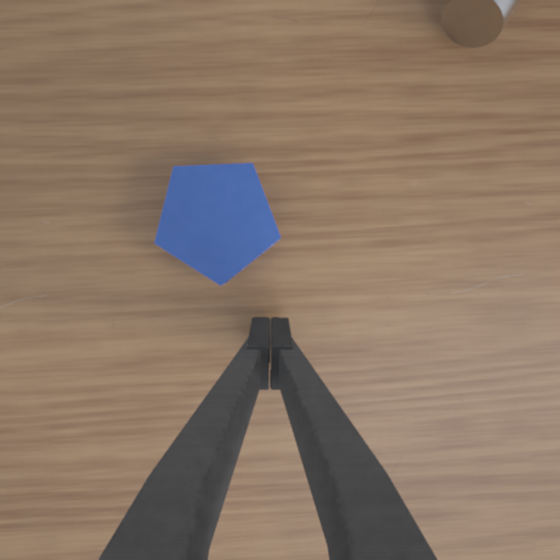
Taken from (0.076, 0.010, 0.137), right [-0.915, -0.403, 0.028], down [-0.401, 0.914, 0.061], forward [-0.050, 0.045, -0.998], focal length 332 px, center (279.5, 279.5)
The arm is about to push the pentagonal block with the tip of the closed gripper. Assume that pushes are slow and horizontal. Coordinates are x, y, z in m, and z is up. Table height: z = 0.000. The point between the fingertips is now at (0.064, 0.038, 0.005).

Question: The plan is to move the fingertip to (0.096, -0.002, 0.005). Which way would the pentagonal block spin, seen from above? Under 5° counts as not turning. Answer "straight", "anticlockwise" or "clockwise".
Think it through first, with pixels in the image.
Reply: The push goes from (270, 335) to (235, 211).
In the image, it goes mostly up.
The center of mass is at (219, 221).
The push's line passes right of the center of mass.
Pushing up, right of the center of mass, turns it counterclockwise.
Answer: anticlockwise

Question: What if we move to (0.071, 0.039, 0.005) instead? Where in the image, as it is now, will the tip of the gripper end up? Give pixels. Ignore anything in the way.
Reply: (253, 330)
